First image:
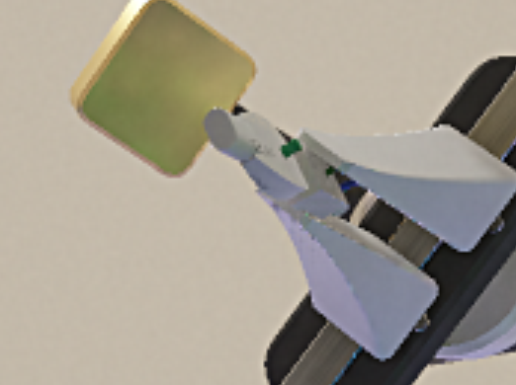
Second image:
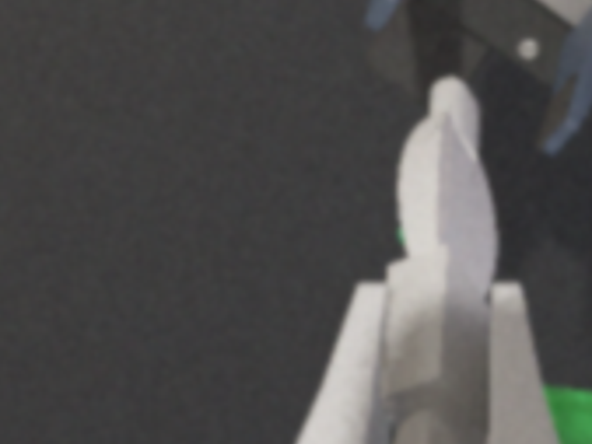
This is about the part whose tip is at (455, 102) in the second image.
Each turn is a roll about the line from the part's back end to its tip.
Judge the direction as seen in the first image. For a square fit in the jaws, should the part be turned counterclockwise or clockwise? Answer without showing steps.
counterclockwise
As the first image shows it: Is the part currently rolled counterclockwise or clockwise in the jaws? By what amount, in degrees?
26° clockwise
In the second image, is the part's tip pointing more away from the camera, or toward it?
away
